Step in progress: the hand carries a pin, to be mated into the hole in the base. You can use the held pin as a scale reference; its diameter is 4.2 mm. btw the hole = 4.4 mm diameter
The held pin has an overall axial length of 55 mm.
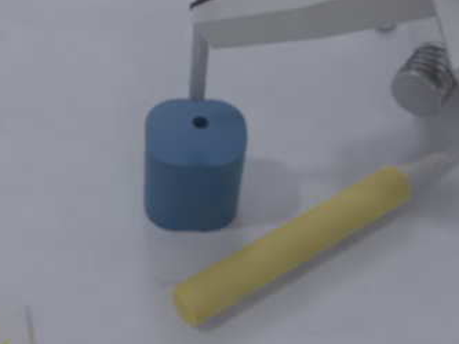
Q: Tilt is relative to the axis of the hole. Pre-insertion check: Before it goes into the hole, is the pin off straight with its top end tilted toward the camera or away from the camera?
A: Its top end is tilted 2.9° toward the camera.
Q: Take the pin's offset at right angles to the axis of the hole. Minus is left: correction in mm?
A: 1.6 mm
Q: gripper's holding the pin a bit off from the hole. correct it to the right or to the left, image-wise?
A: to the right
